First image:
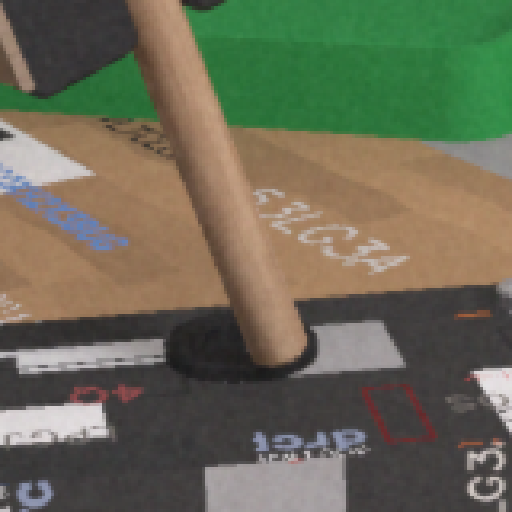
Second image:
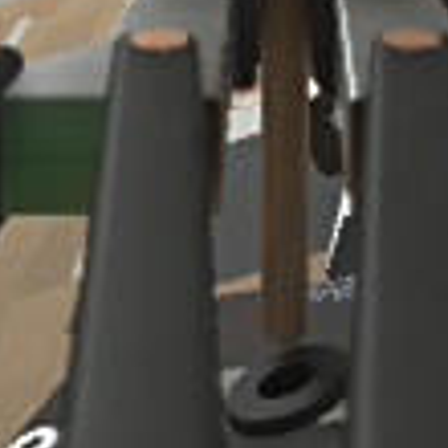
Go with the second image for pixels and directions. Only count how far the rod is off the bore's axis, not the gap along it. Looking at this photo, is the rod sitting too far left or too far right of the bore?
It's sitting too far right.
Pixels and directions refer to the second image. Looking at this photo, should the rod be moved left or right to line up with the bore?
It should be moved left.
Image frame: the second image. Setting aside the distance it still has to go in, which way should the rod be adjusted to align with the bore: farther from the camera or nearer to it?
Nearer
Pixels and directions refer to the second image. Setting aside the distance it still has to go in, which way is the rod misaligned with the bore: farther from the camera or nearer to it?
Farther
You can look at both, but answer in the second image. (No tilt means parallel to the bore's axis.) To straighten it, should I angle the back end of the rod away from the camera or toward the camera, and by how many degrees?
Away from the camera, 4 degrees
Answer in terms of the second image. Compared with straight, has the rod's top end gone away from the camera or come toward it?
Toward
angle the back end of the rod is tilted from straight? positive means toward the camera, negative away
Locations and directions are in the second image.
+4°
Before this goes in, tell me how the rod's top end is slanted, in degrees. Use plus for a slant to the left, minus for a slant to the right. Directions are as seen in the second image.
-17°
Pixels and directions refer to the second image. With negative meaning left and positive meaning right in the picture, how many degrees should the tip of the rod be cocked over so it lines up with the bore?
17°
